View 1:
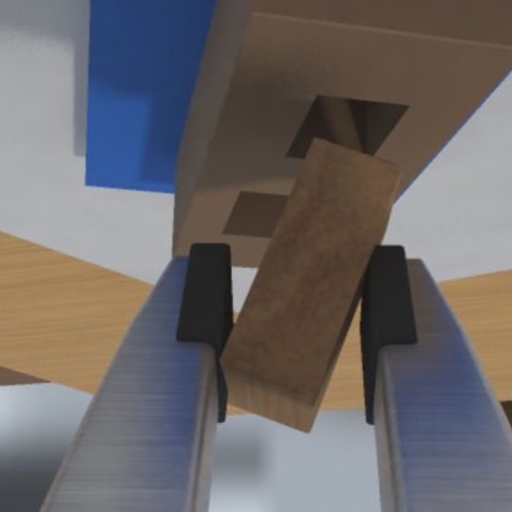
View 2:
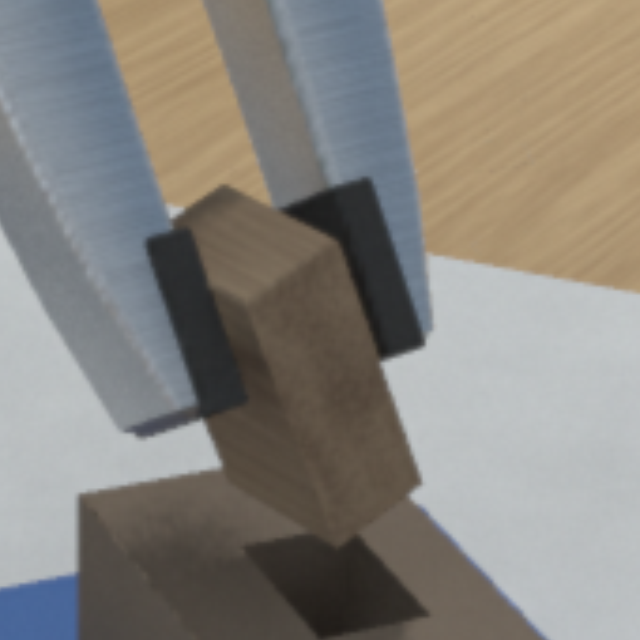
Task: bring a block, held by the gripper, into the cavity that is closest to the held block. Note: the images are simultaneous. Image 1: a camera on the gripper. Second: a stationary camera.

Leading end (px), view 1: (353, 184)
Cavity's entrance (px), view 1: (343, 132)
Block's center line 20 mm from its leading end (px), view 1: (308, 297)
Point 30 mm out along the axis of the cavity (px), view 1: (345, 311)
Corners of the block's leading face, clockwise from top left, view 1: (315, 135), (403, 164), (387, 228), (310, 201)
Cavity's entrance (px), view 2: (334, 580)
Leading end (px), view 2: (325, 485)
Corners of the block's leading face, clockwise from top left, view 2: (229, 485), (313, 423), (423, 485), (338, 550)
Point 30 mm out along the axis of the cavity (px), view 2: (347, 360)
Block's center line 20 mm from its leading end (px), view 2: (277, 356)
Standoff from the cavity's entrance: 11 mm
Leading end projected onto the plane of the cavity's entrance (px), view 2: (321, 562)
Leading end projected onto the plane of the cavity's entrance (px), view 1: (352, 121)
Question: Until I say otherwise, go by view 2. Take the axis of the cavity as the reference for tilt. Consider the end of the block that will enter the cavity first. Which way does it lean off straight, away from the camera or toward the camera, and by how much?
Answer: Away from the camera, 10°
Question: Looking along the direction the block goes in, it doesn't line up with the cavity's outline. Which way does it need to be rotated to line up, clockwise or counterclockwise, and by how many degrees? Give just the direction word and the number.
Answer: clockwise 13
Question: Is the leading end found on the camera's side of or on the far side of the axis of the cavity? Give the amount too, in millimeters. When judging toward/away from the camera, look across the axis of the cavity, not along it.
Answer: Far side, 4 mm
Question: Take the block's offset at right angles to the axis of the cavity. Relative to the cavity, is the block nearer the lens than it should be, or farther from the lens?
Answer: Farther
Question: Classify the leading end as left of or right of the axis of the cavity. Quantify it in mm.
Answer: Left, 2 mm
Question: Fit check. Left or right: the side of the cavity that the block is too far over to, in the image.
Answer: Left
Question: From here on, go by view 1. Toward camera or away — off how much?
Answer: 4 mm toward the camera.
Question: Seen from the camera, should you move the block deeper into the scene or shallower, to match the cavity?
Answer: Deeper
